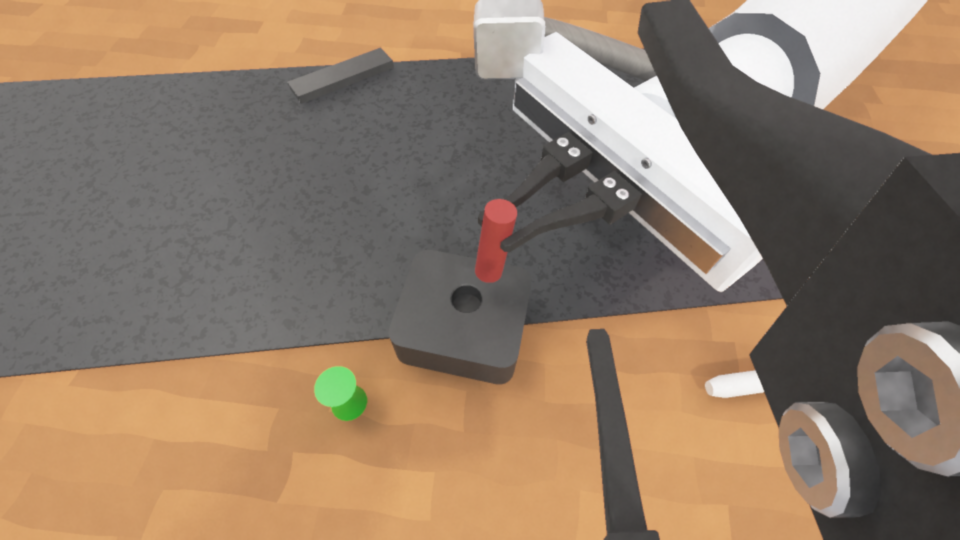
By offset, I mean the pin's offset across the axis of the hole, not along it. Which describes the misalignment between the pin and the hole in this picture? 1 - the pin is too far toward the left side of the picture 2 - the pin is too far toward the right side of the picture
2
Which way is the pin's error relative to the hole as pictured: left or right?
Right
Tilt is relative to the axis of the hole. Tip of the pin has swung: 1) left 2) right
1
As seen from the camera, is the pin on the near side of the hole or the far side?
far
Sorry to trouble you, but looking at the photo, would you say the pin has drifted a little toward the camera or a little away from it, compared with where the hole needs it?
away
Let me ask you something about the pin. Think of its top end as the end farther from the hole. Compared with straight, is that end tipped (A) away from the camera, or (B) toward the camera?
A
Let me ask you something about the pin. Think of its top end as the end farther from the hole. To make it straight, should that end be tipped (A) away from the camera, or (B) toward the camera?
B
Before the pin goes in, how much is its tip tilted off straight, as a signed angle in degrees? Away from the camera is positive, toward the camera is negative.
-3°
